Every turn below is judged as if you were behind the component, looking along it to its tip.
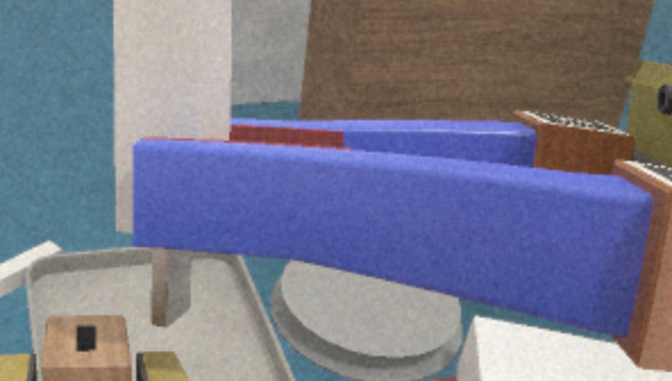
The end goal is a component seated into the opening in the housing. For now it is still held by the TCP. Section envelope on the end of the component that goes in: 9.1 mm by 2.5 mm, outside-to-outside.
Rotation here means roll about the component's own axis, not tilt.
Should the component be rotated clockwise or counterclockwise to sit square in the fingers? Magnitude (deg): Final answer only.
Counterclockwise, 16 degrees
